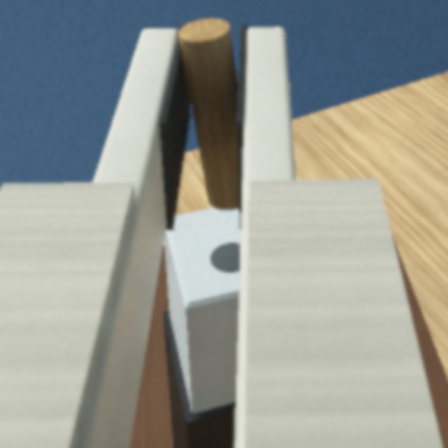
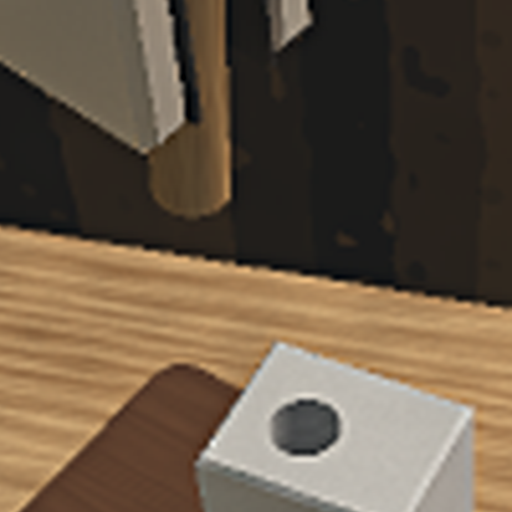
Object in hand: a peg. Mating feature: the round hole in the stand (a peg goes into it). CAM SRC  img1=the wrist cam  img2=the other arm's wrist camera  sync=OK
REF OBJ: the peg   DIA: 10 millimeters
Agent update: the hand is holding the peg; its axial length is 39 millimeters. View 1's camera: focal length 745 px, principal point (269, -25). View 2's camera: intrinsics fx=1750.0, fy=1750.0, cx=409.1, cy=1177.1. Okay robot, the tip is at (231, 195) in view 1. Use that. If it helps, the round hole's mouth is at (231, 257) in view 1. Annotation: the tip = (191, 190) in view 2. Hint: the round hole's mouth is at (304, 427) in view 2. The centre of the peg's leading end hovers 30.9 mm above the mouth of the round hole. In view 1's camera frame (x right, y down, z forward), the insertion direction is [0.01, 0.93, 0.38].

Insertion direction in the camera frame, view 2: [0.03, 0.36, 0.93]
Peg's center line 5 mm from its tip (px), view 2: (189, 153)
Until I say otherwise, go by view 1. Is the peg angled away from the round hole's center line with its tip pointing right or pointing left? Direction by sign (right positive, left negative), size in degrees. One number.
+6
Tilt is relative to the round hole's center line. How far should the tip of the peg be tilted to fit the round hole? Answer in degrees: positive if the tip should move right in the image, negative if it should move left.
-6°
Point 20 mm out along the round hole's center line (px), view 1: (228, 191)
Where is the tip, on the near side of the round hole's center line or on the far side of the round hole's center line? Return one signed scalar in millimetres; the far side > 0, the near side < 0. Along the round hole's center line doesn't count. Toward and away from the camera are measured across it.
-15
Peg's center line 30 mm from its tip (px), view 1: (210, 72)
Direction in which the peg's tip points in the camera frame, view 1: [0.12, 0.93, 0.36]
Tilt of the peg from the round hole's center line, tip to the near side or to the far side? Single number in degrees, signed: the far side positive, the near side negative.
-1
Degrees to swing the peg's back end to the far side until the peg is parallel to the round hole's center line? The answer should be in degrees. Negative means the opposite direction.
-1
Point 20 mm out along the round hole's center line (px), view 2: (292, 311)
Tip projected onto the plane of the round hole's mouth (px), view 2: (222, 380)
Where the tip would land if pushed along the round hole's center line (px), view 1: (234, 305)
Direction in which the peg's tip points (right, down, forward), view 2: [-0.06, 0.43, 0.90]
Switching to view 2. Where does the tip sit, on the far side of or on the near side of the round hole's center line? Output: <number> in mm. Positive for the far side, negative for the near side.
+11
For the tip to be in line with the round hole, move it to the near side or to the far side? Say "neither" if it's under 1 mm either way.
Near side
